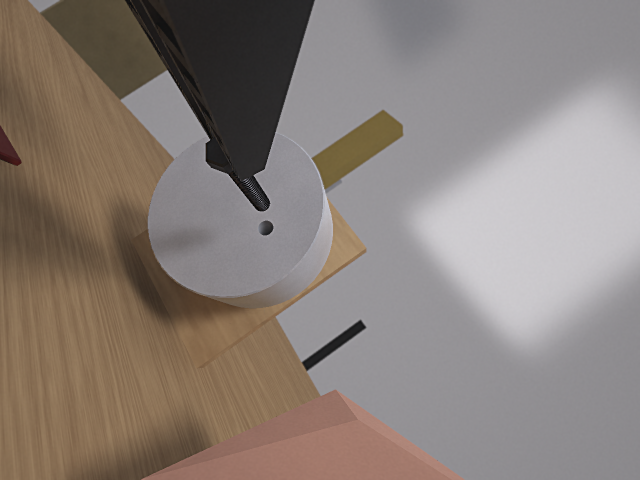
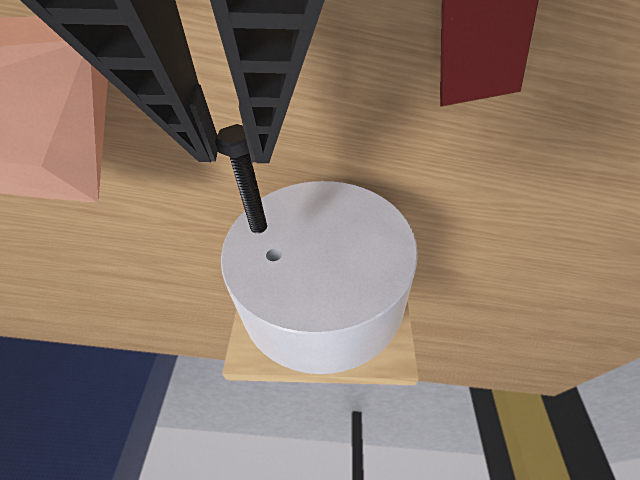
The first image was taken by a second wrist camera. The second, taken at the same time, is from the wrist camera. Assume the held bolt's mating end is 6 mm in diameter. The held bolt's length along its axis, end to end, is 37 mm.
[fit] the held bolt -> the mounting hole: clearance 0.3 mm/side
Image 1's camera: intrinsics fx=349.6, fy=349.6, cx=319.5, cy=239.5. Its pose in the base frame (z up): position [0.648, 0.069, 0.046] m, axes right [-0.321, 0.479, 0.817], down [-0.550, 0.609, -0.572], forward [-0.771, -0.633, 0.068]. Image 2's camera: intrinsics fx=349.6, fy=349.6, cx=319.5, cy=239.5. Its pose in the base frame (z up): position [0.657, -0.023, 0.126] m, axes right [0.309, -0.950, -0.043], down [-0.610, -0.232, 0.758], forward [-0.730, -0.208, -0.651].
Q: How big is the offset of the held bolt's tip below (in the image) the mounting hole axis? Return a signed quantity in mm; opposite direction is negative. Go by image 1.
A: -1.4
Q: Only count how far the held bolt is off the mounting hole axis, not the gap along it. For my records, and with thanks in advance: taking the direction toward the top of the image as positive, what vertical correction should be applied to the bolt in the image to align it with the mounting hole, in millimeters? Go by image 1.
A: -1.4 mm
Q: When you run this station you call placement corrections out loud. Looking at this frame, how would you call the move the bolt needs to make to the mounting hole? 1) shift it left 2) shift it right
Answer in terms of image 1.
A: 1
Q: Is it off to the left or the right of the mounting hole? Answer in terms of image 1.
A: right
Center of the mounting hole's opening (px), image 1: [265, 227]
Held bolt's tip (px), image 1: [262, 204]
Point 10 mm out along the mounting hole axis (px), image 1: [258, 219]
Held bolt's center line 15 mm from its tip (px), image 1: [249, 185]
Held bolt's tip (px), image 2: [259, 227]
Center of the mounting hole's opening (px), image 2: [274, 254]
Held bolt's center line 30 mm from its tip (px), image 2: [239, 154]
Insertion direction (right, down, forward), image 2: [0.05, 0.65, 0.76]
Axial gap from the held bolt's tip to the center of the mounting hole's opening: 20.9 mm
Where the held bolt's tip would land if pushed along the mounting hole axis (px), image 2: [268, 264]
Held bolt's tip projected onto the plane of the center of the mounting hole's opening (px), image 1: [276, 224]
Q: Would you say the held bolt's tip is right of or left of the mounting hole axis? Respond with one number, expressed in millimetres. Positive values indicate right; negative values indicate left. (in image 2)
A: -2.9
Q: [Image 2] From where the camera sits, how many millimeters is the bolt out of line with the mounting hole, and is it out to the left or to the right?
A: 2.9 mm, to the left
